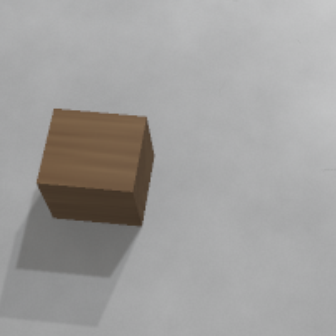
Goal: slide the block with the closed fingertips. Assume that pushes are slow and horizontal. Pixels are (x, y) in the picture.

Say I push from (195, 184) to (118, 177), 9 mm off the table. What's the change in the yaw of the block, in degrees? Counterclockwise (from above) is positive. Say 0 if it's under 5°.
0
